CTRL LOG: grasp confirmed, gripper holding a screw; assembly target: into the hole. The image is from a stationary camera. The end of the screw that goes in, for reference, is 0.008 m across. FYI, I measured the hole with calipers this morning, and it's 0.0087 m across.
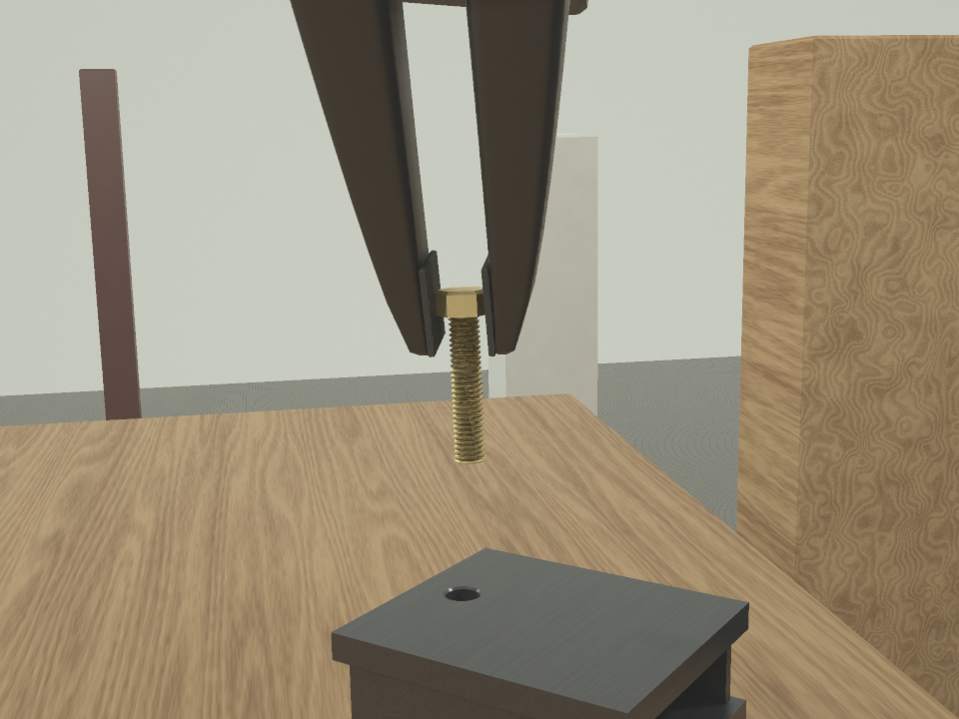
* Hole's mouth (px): [462, 593]
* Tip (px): [470, 460]
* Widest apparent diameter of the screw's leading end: 31 px
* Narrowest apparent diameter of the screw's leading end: 7 px
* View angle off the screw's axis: 76°
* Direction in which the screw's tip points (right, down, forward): [0.04, 0.99, 0.16]
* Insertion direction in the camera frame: [0.02, 0.98, 0.19]
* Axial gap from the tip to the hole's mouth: 34 mm
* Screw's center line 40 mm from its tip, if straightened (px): [467, 301]
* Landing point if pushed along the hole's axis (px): [472, 587]
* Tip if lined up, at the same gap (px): [460, 465]
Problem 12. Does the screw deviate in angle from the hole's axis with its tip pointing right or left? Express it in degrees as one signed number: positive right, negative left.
1
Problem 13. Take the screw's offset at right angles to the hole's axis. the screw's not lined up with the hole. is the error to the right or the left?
to the right
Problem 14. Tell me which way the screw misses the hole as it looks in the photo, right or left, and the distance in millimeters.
Right, 2 millimeters
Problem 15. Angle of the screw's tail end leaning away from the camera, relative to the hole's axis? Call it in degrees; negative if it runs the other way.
2
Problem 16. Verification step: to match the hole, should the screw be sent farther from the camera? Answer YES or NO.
NO
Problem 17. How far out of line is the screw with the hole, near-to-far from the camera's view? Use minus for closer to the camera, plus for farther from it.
+4 mm
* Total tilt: 2°
